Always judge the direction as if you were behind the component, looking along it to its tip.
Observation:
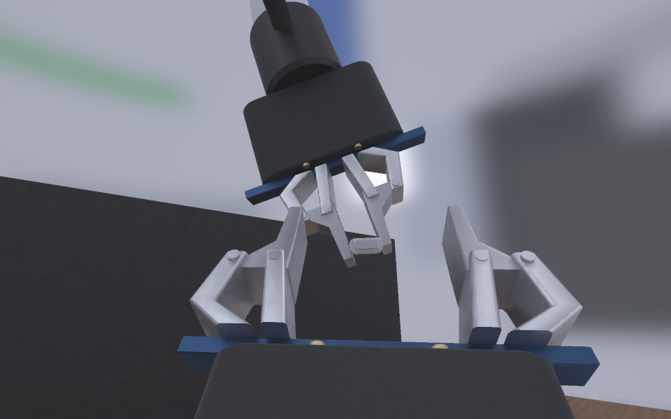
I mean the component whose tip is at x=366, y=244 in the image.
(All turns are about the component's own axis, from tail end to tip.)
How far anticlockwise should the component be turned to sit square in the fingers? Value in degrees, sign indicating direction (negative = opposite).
-18

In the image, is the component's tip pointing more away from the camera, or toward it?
toward

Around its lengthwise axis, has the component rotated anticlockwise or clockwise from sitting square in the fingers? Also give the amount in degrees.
18° anticlockwise
